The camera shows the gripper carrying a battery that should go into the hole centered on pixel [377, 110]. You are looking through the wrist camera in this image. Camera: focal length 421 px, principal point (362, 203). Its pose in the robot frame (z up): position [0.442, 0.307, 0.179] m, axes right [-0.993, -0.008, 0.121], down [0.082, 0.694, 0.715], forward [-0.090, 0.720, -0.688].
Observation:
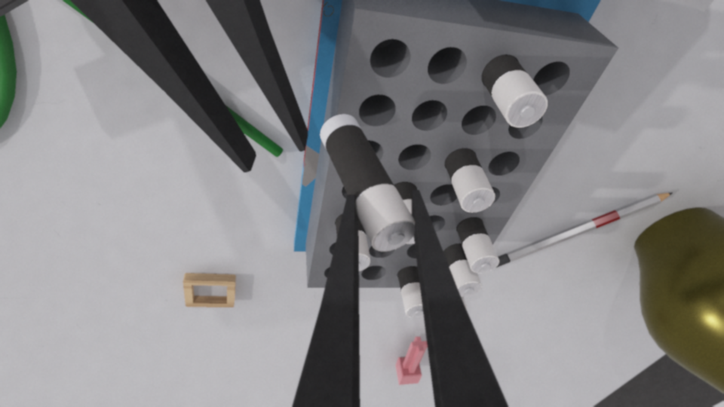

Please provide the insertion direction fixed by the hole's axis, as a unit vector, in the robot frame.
[0.00, 0.00, -1.00]

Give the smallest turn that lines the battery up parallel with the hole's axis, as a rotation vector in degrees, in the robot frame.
[4, 14, 0]

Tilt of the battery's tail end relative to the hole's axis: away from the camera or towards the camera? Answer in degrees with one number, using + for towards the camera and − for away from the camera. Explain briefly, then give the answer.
If it were straight, the battery would be seen about 36° from end-on
It's seen about 43° from end-on
Its tail end leans 43 - 36 = 7° away from the camera, so its leading end points towards the camera
=> -7

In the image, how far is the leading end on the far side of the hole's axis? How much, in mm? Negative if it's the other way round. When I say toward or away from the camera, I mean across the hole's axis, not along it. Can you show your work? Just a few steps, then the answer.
Leading end at (339, 130), hole at (377, 110)
Gap along the axis ≈ 16.5 mm
Pushed straight in, it lands at (335, 104)
Its miss has a component of 14.5 px towards the camera
Scale that way ≈ 2.18 px/mm
Offset = 14.5 / 2.18 = 6.7 mm
=> -6.7

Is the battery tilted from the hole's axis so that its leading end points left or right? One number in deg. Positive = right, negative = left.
-13

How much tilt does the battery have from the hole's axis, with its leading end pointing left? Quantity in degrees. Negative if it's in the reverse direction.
13

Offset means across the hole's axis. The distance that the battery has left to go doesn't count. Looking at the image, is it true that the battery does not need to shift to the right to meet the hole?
No

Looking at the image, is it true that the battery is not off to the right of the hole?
Yes

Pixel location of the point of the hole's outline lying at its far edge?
(379, 125)

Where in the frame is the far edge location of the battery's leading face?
(342, 144)

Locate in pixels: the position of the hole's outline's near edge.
(374, 94)

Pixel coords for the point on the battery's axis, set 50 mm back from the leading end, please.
(395, 236)

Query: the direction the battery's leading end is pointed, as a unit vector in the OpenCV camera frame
[-0.36, -0.72, 0.60]

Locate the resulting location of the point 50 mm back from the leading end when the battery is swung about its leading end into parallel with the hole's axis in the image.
(354, 237)

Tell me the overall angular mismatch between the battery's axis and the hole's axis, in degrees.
14°
